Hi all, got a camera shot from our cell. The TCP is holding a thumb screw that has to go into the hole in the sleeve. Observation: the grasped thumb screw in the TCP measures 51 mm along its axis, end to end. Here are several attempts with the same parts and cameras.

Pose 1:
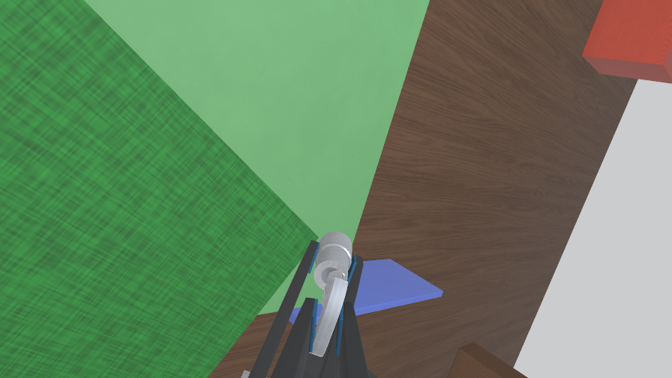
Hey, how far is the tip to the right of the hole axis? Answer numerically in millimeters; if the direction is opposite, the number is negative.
3.4
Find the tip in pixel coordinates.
[336, 278]

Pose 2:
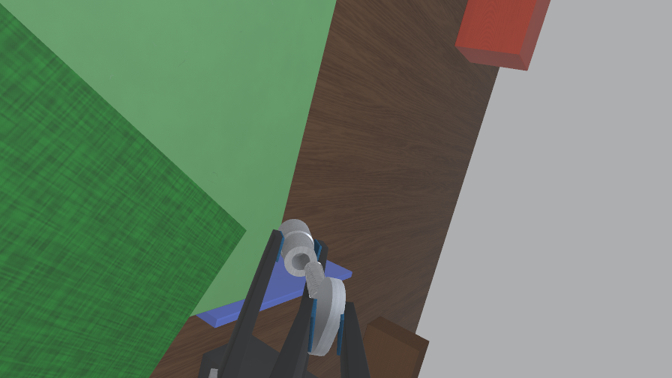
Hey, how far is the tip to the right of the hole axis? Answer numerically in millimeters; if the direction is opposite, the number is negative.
5.3
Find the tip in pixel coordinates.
[313, 268]

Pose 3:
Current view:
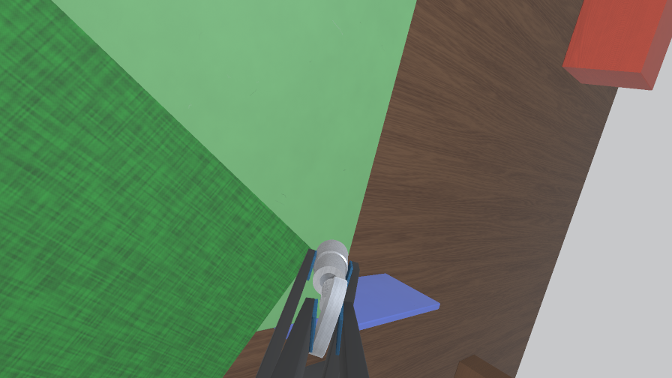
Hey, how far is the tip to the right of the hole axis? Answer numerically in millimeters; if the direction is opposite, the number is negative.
1.9
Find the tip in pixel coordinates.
[331, 287]

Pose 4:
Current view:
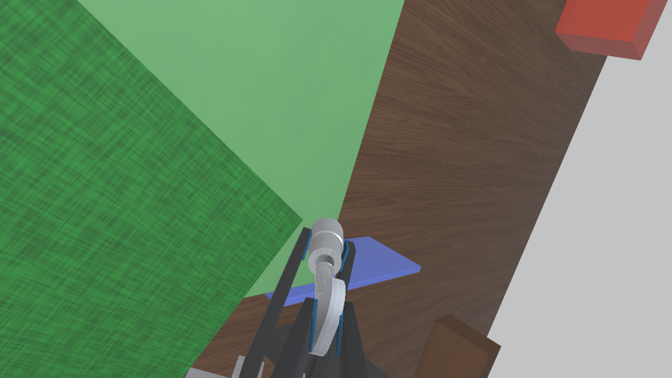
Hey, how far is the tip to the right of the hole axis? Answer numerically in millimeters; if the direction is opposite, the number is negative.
0.0
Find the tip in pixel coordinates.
[324, 269]

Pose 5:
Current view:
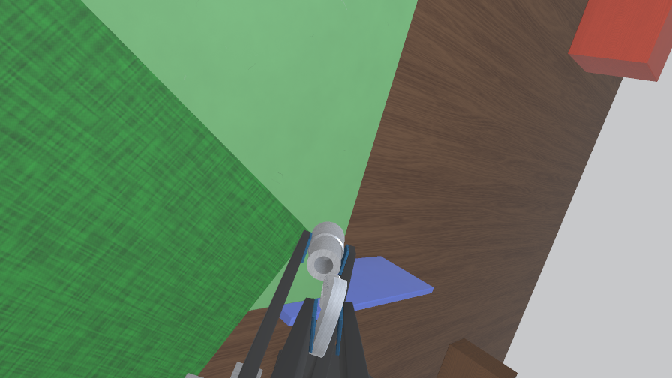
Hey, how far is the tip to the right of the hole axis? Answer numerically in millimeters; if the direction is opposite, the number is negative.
5.9
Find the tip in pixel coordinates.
[332, 281]

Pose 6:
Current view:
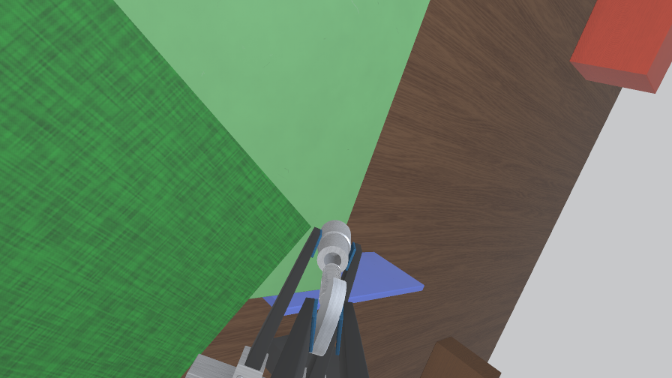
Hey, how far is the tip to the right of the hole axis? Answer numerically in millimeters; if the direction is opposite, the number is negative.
0.3
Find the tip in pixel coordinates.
[332, 270]

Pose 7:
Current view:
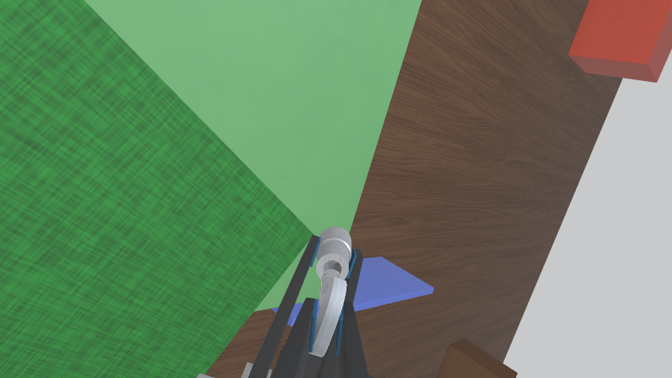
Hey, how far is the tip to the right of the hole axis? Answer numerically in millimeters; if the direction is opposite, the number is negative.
-0.1
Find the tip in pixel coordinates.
[331, 277]

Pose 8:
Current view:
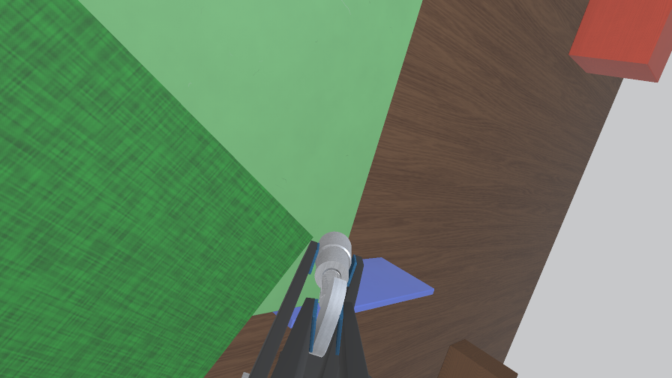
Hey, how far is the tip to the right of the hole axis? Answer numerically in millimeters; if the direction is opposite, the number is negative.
0.0
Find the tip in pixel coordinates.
[331, 277]
